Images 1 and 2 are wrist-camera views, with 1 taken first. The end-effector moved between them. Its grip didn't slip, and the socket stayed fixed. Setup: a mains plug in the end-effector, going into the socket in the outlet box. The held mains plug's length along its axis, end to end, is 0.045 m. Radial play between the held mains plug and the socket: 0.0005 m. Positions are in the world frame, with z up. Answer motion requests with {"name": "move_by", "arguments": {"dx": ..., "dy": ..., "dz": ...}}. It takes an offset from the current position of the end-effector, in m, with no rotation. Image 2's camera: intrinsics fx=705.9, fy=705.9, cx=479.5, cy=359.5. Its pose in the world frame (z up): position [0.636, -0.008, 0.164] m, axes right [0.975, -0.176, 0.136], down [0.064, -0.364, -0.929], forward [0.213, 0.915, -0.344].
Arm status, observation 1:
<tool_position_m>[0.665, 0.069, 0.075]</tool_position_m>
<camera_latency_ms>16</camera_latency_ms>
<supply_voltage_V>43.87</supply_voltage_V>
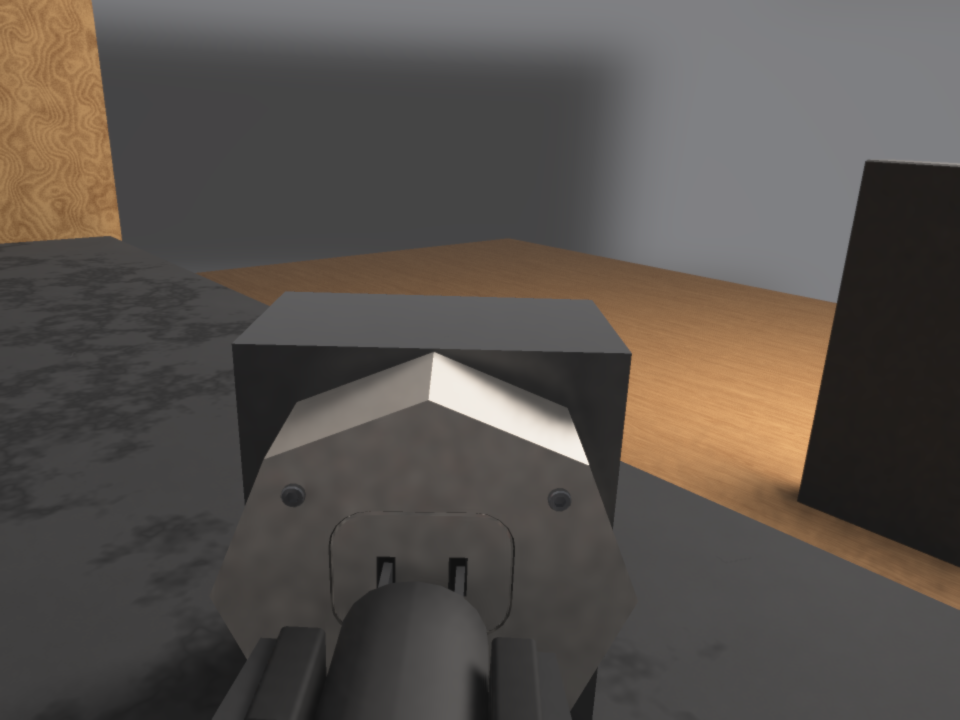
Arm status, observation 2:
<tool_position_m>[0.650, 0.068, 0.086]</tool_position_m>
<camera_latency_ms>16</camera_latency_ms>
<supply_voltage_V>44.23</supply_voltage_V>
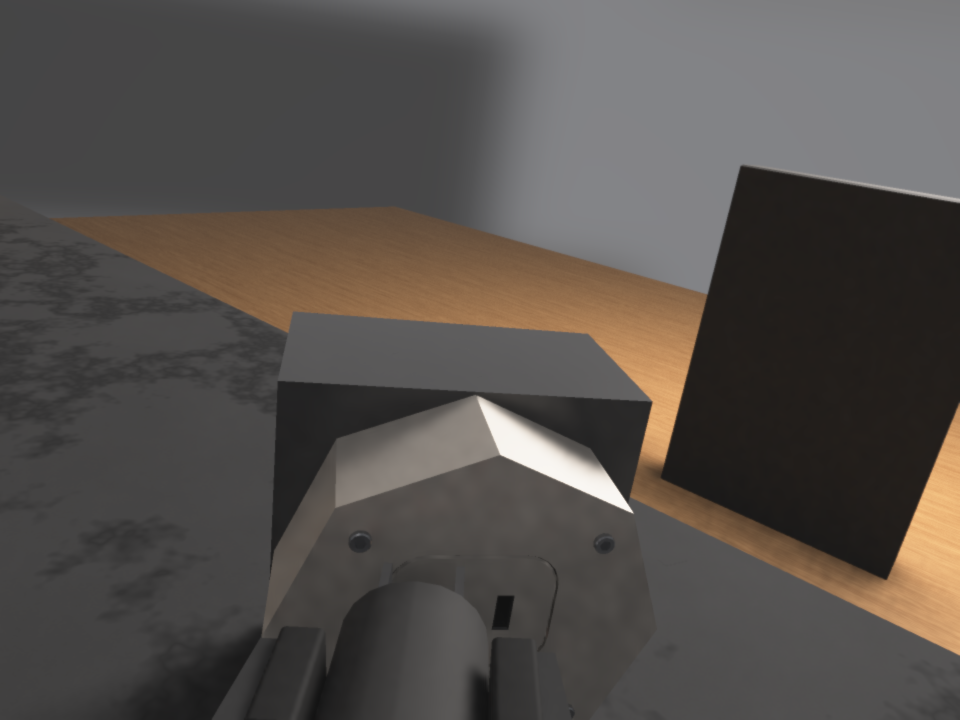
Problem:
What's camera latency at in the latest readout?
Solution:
16 ms
